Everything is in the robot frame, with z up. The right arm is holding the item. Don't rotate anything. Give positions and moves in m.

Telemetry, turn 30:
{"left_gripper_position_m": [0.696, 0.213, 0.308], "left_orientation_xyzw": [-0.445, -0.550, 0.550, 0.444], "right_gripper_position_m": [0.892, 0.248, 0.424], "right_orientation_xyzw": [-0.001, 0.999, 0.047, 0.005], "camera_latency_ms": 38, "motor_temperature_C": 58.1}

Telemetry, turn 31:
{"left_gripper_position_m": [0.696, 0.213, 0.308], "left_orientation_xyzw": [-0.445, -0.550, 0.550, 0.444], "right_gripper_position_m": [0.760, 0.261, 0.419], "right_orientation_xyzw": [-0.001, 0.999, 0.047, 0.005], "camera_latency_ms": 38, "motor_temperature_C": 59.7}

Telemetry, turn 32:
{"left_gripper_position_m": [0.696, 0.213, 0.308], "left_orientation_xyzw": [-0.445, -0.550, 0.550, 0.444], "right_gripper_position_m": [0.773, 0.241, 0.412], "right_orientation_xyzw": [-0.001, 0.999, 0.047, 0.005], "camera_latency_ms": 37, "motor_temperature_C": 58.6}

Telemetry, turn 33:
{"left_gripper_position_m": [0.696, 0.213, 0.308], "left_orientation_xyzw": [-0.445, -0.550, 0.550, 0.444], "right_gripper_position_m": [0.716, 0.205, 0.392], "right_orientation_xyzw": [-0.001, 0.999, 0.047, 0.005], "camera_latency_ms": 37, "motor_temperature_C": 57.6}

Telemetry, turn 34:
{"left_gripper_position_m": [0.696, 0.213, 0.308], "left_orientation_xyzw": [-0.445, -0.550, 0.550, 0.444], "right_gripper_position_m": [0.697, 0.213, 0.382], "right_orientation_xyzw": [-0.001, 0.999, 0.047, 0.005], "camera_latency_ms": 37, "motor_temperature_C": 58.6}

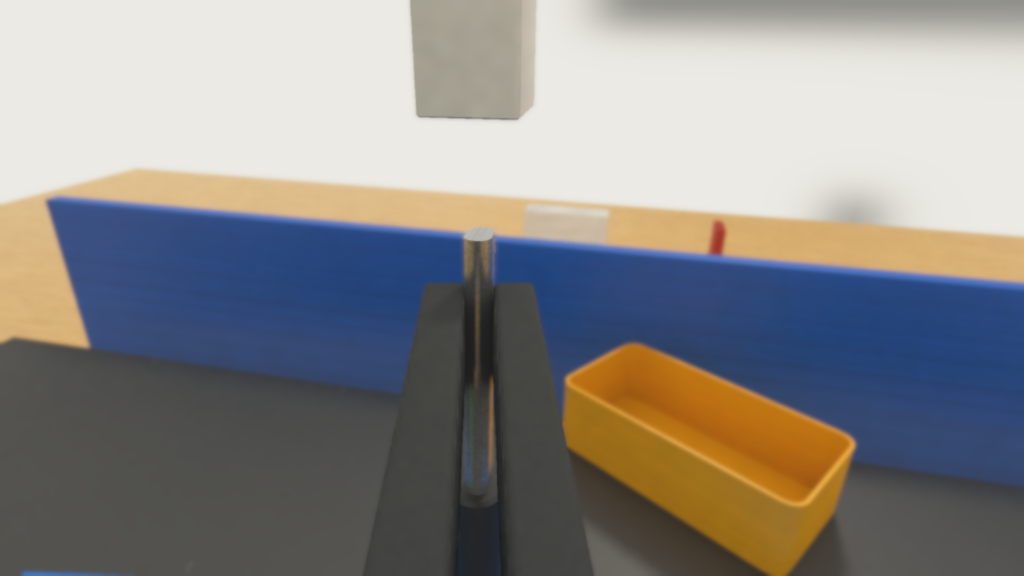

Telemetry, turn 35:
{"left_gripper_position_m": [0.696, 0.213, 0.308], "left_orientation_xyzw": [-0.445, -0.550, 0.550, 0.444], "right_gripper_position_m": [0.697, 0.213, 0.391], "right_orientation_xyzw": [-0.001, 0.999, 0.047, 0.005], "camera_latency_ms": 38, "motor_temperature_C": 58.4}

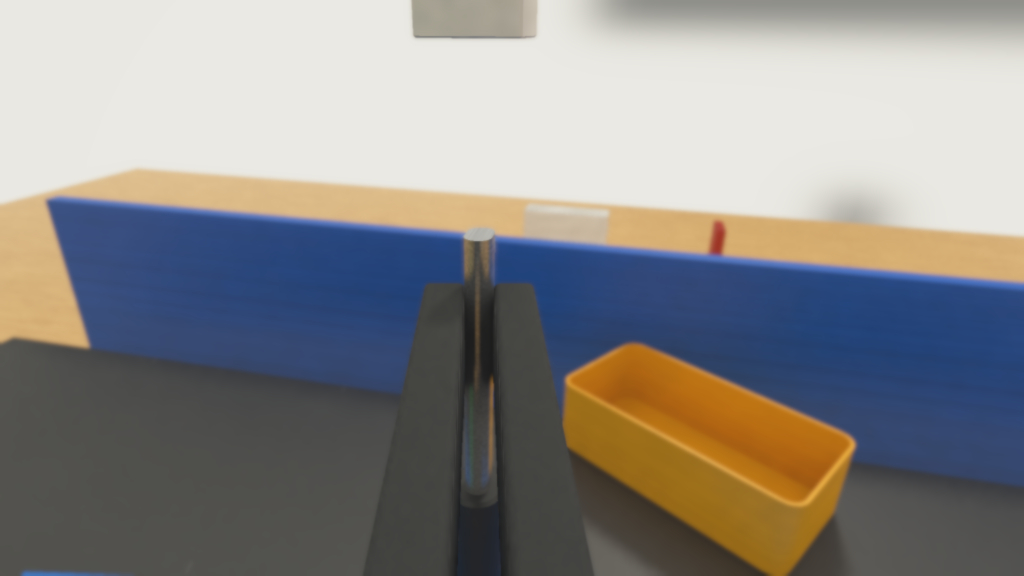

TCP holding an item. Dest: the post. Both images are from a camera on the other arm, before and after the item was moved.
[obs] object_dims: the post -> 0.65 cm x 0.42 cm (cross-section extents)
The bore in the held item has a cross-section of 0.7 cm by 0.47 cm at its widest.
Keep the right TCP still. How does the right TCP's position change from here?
[0.000, 0.000, 0.000]
